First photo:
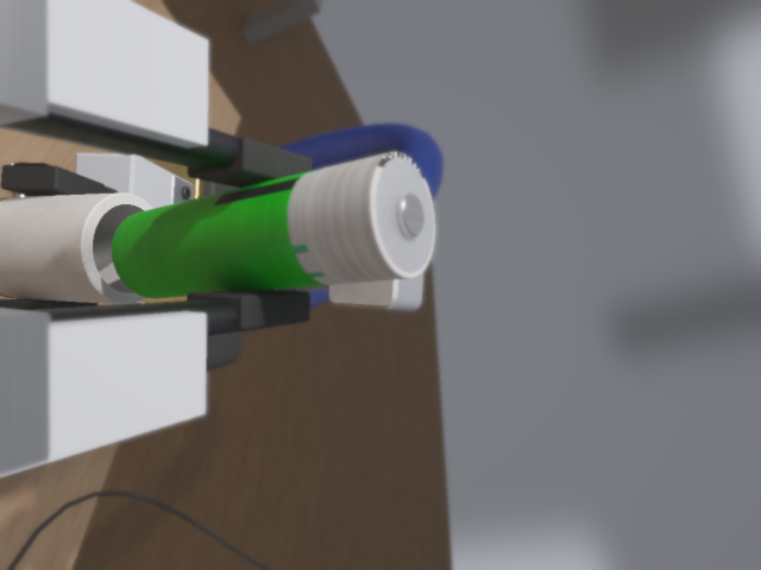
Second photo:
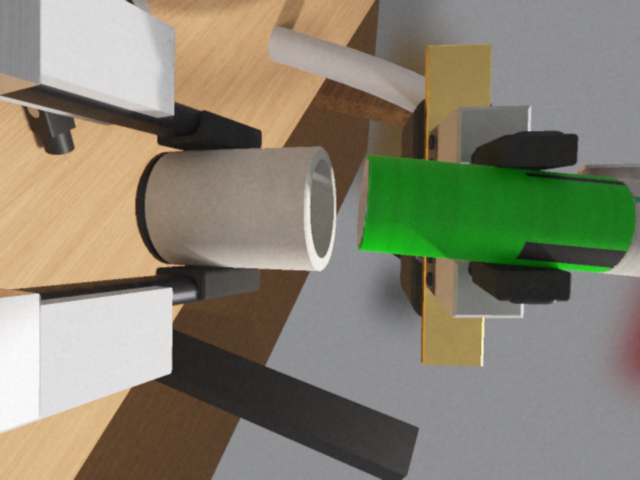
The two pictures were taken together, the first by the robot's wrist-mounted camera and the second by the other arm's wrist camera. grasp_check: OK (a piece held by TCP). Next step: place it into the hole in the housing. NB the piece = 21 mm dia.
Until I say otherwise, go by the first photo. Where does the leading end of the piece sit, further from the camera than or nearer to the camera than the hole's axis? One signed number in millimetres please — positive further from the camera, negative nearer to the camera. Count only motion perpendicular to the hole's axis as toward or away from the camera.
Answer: -2
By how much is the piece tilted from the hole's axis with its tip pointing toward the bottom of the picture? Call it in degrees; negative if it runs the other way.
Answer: 6
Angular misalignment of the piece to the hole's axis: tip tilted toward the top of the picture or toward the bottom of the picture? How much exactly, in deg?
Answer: Down, 6°
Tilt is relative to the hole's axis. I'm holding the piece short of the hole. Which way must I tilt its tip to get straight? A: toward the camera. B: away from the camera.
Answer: A
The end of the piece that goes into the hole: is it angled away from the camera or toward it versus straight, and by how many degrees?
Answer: Away from the camera, 14°
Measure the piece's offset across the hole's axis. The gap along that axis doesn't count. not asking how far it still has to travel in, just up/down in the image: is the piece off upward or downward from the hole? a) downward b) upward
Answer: a
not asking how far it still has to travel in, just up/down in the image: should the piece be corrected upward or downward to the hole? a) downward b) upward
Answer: b
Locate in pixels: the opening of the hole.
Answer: (130, 249)
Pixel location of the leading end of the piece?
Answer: (153, 255)
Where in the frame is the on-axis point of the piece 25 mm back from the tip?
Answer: (224, 244)
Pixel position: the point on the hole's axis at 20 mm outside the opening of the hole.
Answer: (197, 249)
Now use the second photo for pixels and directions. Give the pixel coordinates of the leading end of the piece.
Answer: (362, 202)
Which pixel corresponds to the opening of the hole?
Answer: (323, 209)
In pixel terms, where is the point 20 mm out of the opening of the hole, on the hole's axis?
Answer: (415, 209)
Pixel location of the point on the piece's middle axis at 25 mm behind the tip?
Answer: (475, 213)
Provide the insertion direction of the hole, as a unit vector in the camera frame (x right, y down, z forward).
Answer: [-0.97, -0.02, 0.25]
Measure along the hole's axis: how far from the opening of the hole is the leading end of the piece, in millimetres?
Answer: 9 mm
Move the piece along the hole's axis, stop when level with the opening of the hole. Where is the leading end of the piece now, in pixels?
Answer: (324, 202)
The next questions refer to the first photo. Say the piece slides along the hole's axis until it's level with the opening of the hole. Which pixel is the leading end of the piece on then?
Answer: (125, 254)
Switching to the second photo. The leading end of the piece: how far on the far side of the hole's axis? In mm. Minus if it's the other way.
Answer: 1
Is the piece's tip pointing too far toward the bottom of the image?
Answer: No
